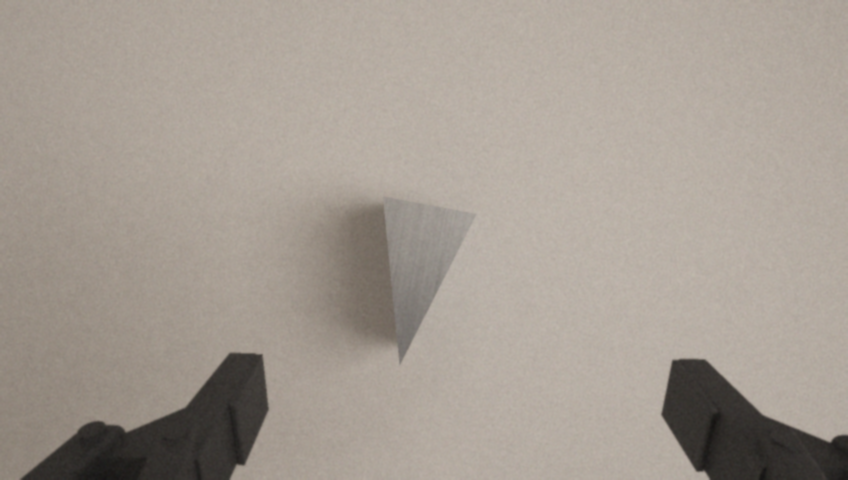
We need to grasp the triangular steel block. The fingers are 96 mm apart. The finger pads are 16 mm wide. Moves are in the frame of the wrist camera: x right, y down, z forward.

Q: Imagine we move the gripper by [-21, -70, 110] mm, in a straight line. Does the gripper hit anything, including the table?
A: Yes.

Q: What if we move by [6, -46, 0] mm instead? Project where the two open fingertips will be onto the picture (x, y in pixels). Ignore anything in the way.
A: [292, 189] and [691, 193]

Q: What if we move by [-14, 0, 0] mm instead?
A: [206, 381] and [606, 387]

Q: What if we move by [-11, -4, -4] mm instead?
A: [211, 369] and [625, 374]

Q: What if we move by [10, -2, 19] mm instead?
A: [322, 356] and [670, 361]
